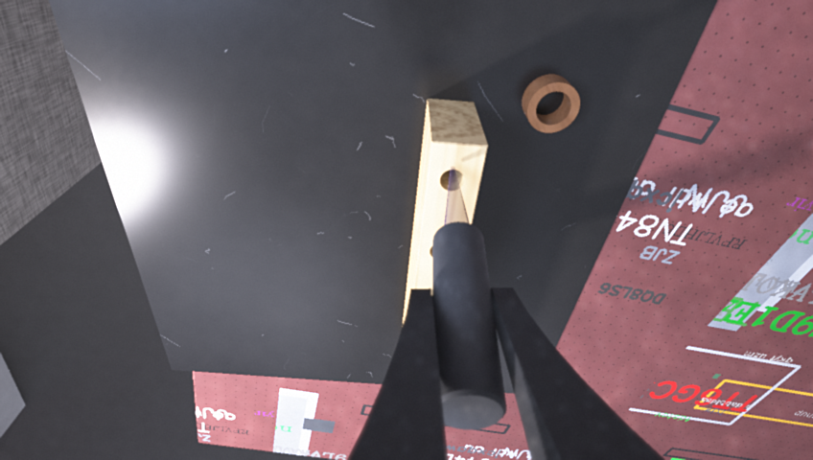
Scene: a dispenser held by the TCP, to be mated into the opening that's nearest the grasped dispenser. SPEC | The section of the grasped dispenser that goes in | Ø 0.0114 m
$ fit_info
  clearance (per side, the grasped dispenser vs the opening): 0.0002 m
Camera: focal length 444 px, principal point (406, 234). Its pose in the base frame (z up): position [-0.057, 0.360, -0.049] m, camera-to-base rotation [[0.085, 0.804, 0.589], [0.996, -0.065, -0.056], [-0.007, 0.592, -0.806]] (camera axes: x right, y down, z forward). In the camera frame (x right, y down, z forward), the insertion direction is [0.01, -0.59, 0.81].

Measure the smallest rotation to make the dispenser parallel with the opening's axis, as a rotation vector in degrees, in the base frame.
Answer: [-3, -3, 0]
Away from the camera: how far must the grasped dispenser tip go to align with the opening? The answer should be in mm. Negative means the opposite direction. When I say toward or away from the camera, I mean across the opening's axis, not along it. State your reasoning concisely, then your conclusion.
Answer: Tip at (452, 168), opening at (451, 180)
Gap along the axis ≈ 3.5 mm
Pushed straight in, it lands at (452, 164)
Its miss has a component of 15.5 px closer to the camera
Scale that way ≈ 1.88 px/mm
Offset = 15.5 / 1.88 = 8.2 mm
Answer: 8.2
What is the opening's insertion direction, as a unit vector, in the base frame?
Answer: [0.00, 0.00, -1.00]
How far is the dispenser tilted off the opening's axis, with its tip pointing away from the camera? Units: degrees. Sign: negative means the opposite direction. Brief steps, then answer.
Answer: If it were straight, the dispenser would be seen about 28° from end-on
It's seen about 31° from end-on
Its rear end leans 31 - 28 = 3° farther from the camera, so its tip points closer to the camera
Answer: -3
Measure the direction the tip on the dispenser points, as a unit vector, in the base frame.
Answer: [-0.05, 0.04, -1.00]
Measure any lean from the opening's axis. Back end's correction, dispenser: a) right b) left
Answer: a
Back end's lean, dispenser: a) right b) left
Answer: b
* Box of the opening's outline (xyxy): [439, 169, 464, 191]
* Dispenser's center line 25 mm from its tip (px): (455, 199)
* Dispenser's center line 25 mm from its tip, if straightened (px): (457, 196)
